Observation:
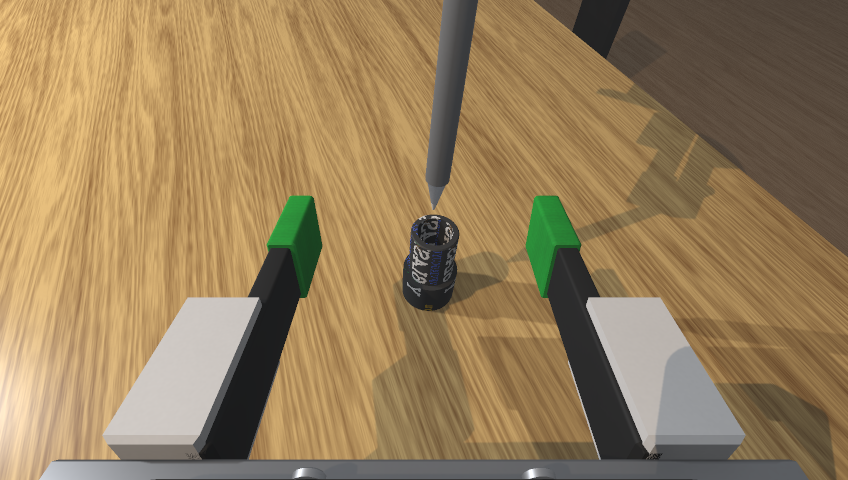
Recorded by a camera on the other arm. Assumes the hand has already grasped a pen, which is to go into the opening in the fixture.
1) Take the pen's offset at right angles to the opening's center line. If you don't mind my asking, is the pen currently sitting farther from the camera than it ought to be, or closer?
closer

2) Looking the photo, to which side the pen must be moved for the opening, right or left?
Right
